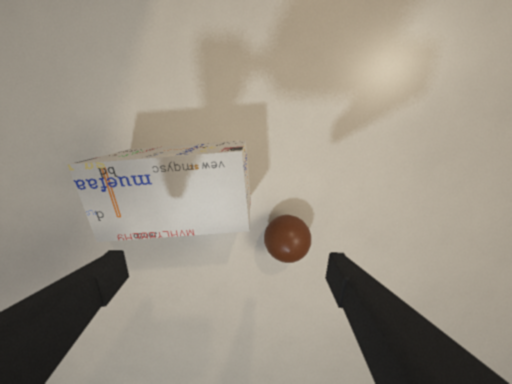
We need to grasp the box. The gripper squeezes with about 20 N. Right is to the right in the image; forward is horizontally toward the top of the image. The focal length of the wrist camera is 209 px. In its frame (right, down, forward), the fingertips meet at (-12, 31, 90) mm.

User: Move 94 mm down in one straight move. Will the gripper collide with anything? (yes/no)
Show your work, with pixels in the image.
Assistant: Path of the gripper's tip: (227, 264) to (240, 192)
Height above the table: 111 mm to 16 mm
After 46 mm, a finger hits the box at (157, 206).
Answer: yes

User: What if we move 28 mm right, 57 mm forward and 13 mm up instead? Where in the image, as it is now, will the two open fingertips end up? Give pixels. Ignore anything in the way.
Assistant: (160, 126) and (461, 132)

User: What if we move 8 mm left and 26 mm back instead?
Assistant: (120, 309) and (303, 310)
